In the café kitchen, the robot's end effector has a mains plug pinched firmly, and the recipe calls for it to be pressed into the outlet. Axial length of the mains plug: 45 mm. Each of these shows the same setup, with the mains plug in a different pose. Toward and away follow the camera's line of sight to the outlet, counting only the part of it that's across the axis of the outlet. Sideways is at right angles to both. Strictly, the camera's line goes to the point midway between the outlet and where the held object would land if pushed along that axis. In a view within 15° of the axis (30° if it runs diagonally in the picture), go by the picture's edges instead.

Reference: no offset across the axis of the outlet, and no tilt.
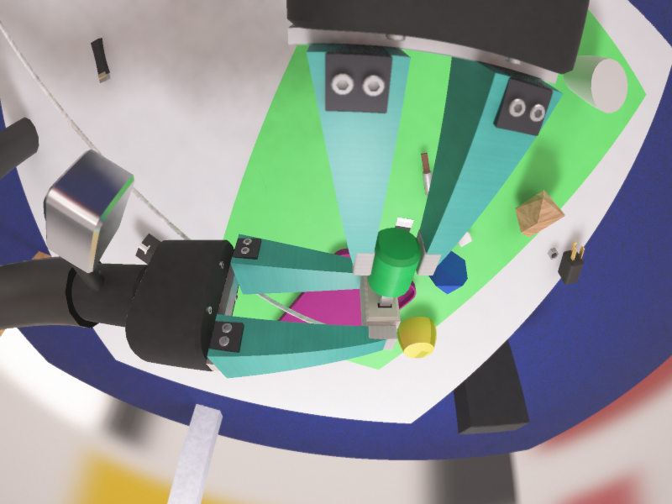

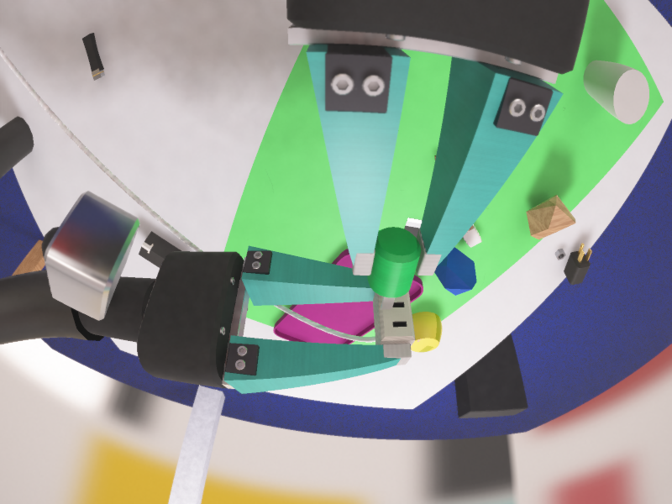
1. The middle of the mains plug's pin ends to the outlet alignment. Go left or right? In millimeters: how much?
11 mm right
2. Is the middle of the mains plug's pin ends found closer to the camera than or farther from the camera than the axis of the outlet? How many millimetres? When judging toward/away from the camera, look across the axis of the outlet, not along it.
3 mm farther
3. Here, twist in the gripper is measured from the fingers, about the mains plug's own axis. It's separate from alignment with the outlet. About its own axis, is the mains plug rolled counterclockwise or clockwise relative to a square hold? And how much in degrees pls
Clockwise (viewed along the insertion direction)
3° counterclockwise
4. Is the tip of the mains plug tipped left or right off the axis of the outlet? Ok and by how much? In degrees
4° right
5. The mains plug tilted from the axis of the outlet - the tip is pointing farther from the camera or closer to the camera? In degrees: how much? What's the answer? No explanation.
9° closer
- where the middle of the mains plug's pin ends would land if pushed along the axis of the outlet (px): (383, 303)
